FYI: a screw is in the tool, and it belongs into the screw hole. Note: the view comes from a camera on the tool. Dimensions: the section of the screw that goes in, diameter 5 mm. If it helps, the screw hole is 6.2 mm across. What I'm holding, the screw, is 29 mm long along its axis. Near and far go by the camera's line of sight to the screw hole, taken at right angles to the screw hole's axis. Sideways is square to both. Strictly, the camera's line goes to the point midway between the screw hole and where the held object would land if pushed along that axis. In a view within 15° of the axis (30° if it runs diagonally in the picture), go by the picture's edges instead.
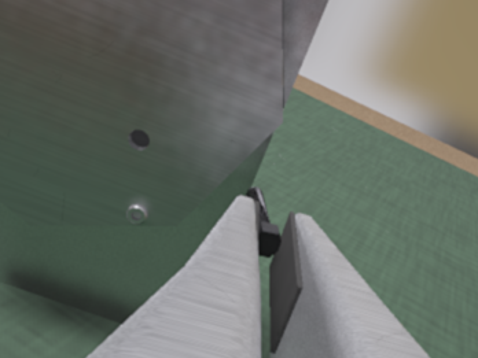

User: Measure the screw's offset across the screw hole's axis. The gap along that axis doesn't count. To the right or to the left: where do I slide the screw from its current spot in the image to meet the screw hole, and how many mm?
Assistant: To the left, 36.5 mm
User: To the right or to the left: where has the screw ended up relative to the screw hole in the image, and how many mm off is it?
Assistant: To the right, 36.5 mm
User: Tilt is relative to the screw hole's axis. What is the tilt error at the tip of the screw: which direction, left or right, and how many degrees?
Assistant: Left, 10°
